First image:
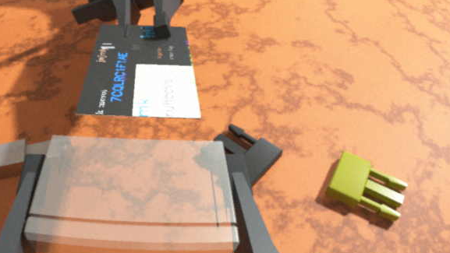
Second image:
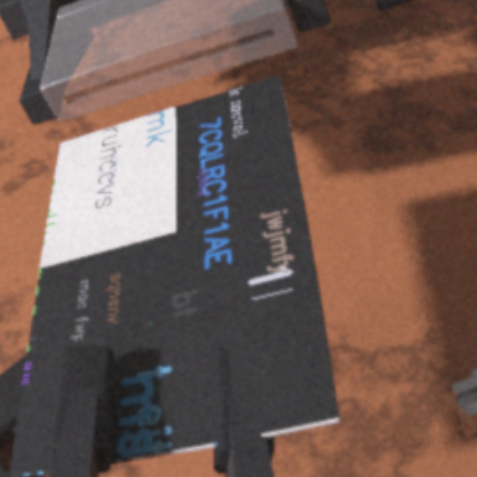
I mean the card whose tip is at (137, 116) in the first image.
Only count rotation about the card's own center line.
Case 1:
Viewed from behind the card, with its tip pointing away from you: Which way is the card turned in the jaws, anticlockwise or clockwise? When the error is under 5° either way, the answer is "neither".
anticlockwise

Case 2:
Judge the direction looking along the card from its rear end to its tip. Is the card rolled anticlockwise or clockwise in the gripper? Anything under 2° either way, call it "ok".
anticlockwise

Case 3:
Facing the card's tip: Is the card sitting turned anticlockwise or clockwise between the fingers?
clockwise

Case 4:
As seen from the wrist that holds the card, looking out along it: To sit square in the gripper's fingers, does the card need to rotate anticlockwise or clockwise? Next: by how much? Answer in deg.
clockwise, 22°
